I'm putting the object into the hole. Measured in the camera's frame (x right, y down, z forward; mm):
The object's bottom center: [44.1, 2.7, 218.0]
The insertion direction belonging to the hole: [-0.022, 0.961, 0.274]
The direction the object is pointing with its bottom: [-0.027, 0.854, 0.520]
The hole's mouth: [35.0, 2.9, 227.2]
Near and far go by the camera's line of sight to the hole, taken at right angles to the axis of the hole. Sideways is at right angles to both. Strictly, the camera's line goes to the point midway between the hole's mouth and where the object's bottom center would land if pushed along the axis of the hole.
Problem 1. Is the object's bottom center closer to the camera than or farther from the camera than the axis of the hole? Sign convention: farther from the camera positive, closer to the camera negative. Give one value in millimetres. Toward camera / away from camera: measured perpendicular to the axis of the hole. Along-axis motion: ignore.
-6.8

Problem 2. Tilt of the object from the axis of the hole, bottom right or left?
left

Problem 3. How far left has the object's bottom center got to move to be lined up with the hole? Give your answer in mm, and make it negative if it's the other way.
10.5

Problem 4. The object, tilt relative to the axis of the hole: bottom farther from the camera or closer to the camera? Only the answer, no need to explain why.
farther
